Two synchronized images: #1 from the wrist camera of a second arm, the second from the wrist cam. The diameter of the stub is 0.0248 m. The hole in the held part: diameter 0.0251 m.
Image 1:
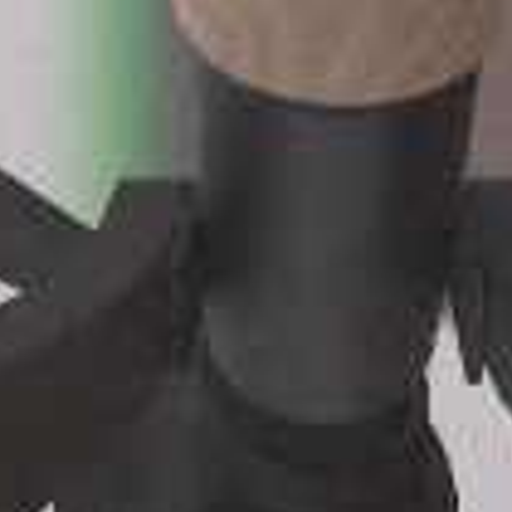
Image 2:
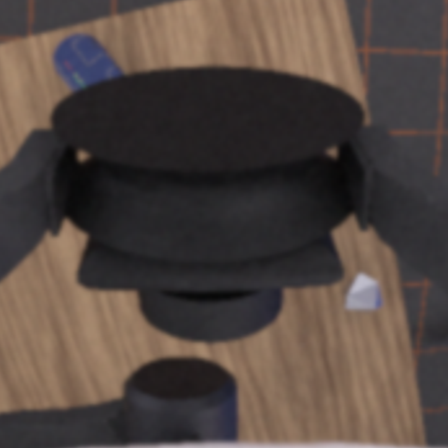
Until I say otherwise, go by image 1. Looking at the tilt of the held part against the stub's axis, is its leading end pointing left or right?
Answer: Right
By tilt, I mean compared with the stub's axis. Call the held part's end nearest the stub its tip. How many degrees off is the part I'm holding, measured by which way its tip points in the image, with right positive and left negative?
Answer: 13°
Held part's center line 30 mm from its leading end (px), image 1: x=262, y=487
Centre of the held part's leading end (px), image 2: x=210, y=299
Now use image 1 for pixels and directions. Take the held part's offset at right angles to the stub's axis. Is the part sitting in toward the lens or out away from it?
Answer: out
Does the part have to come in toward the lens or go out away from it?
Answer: in
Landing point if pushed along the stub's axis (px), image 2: x=213, y=375
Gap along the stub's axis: 18.3 mm
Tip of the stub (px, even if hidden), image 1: x=321, y=337
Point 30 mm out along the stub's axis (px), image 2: x=173, y=248
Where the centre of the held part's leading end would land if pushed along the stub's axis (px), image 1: x=320, y=285
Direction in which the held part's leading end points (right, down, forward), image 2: [0.00, 0.96, 0.27]
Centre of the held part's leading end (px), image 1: x=316, y=375
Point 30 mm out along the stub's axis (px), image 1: x=314, y=471
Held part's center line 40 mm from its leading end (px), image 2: x=207, y=120
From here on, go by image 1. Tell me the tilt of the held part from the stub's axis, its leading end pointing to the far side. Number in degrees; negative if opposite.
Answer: 1
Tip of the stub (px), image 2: x=179, y=376
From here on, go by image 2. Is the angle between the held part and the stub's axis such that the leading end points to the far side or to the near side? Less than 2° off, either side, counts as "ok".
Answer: Far side
